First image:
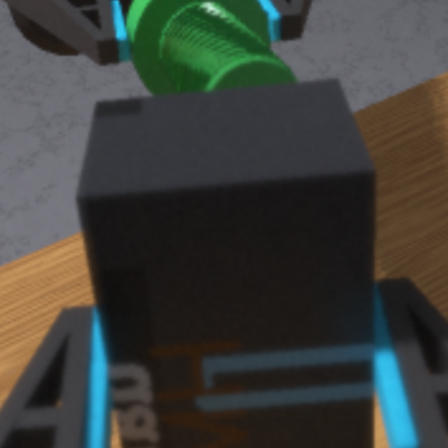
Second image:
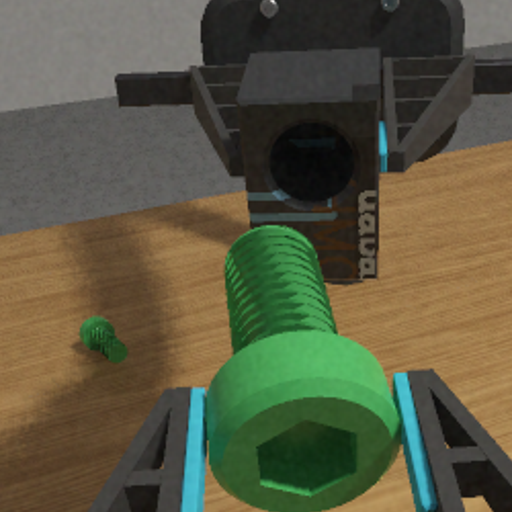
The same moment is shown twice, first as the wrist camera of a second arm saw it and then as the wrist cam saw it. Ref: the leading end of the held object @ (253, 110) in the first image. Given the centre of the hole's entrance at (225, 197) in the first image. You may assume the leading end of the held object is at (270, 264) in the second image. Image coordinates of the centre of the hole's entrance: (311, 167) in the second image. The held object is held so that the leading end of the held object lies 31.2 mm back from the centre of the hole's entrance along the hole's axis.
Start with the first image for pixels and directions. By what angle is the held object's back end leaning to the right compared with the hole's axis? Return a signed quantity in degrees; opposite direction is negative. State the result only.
-12
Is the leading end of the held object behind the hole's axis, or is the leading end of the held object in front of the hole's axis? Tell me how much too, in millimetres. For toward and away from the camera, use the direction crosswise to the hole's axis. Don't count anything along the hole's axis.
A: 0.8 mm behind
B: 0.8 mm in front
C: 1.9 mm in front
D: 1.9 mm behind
D
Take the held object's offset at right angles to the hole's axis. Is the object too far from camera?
Yes
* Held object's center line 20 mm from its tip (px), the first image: (221, 69)
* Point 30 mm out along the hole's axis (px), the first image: (217, 105)
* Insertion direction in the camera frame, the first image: [0.02, 0.54, -0.84]
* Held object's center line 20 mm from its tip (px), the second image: (284, 338)
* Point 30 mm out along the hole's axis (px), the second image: (301, 251)
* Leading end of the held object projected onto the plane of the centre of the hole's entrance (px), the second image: (285, 175)
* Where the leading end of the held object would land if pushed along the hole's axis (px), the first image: (270, 206)
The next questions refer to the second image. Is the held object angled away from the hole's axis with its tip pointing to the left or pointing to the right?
Left
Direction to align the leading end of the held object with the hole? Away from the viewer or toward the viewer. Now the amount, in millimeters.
Toward, 2.6 mm
